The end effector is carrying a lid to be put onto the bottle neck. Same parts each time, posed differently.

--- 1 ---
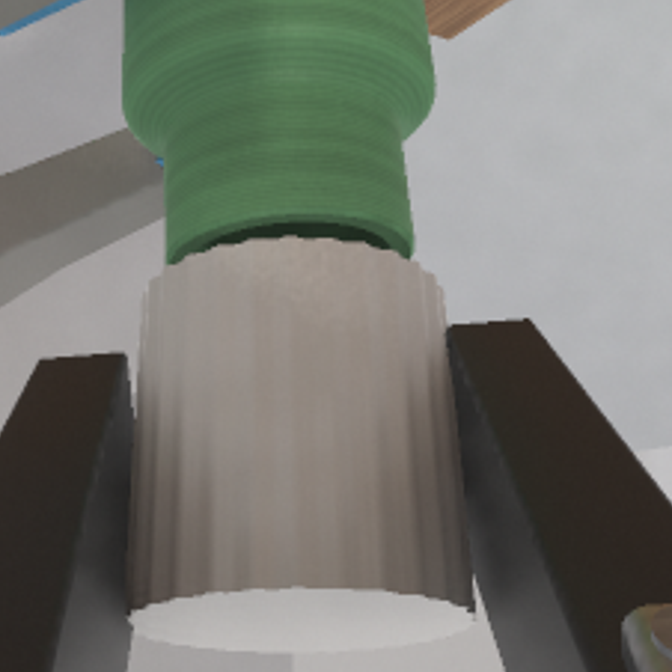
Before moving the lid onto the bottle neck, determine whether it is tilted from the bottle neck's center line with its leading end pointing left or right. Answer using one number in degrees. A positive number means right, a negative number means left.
+2.6
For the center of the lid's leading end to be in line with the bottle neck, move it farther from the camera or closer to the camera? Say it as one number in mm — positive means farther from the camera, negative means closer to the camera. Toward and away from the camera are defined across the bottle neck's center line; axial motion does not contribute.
-2
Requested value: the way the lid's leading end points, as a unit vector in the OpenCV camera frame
[0.00, -0.83, 0.56]

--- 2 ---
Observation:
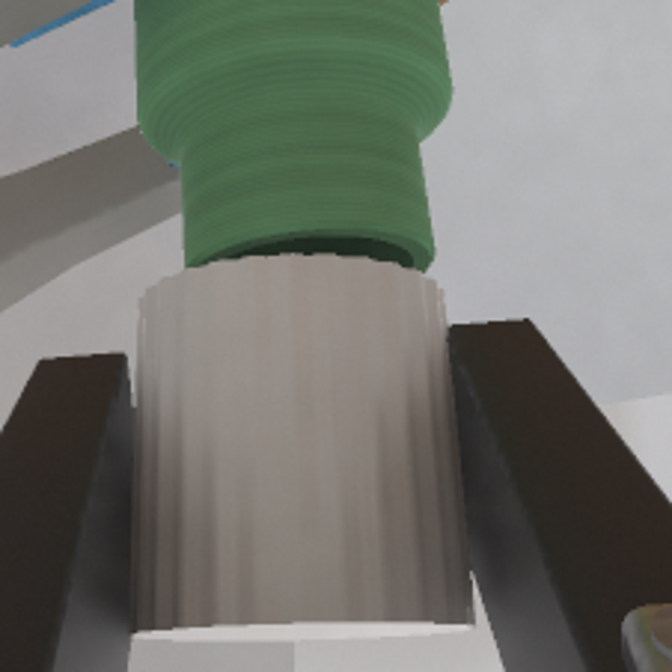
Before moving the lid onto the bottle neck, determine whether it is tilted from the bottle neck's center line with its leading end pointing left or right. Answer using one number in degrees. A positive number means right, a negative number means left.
+3.0
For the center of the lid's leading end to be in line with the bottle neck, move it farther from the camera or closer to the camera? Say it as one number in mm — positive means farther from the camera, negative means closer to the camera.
0
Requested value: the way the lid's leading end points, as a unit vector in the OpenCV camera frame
[-0.02, -0.89, 0.46]

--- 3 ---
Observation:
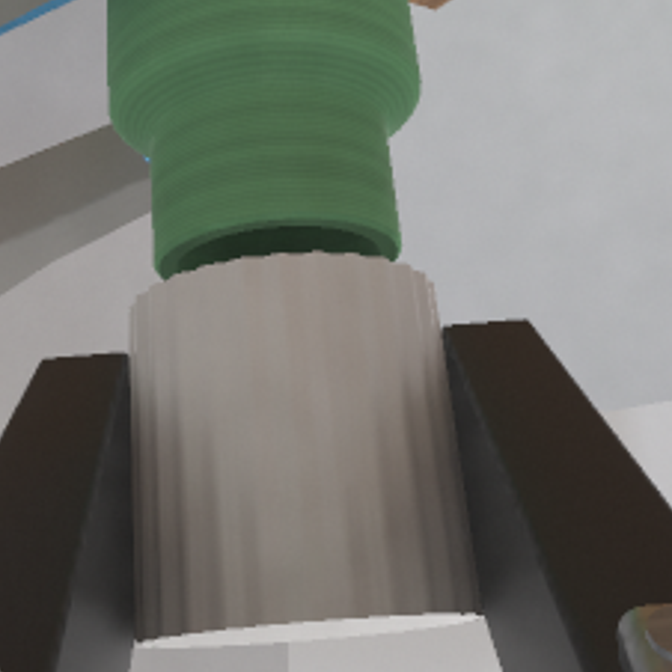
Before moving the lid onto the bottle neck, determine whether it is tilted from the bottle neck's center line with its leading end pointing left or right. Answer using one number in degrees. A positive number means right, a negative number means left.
0.0
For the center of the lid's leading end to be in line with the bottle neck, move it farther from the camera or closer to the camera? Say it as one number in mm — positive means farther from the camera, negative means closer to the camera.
0
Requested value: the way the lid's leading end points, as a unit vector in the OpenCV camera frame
[-0.07, -0.88, 0.46]

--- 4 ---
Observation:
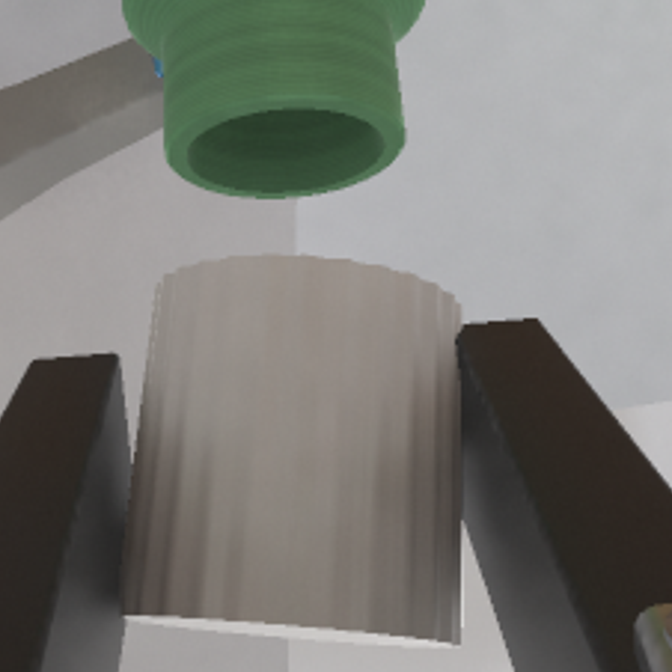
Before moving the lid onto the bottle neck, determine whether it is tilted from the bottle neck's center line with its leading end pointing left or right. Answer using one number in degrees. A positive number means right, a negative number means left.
+7.8
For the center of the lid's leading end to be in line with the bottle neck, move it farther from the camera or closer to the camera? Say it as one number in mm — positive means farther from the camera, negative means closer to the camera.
-2
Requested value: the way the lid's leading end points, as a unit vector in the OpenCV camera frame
[0.08, -0.89, 0.44]
